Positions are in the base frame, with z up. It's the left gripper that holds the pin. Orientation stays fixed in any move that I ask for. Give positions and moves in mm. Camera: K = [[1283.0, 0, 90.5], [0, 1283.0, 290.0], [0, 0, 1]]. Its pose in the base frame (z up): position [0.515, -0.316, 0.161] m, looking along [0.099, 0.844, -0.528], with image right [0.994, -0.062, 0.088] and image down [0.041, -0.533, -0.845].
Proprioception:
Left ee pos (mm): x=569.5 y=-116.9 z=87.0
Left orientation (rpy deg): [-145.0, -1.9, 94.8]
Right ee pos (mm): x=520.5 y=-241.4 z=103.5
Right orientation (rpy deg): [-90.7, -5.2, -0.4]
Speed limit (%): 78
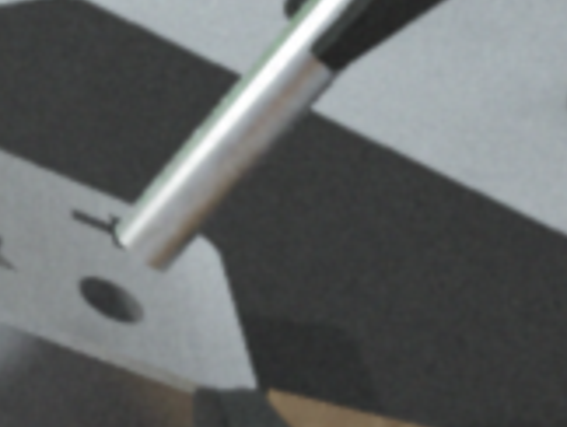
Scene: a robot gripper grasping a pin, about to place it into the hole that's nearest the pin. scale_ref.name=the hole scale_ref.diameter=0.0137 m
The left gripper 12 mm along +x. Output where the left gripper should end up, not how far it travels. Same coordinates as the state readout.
x=581.5 y=-116.9 z=87.0
